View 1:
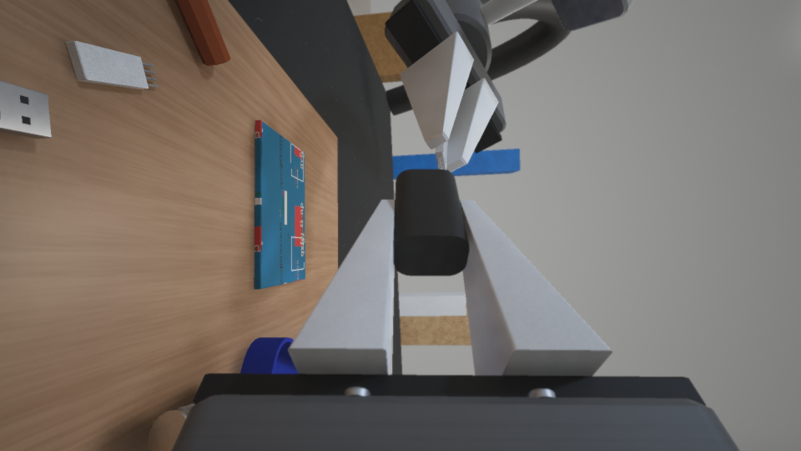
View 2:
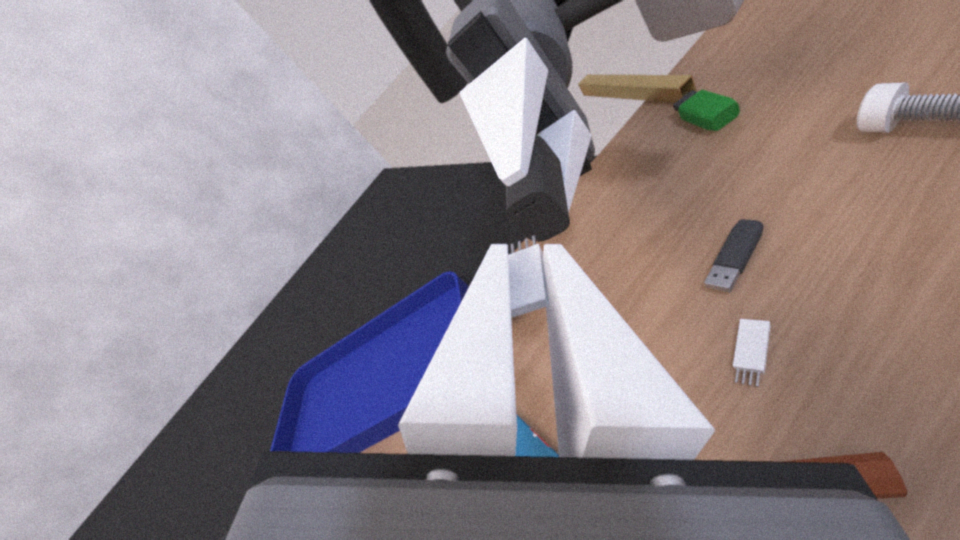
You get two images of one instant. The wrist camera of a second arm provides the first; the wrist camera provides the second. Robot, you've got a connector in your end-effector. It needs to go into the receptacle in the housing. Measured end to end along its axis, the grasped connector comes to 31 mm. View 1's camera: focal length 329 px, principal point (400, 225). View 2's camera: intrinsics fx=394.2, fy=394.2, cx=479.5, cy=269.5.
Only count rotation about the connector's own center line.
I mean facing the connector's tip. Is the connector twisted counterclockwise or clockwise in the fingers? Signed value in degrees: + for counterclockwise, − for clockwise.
-25
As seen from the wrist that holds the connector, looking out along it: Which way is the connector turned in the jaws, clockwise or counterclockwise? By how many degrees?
counterclockwise, 25°
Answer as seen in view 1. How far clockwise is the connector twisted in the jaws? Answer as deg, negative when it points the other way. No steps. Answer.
25
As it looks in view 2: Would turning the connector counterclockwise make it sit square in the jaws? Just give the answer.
no
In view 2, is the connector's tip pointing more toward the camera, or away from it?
away
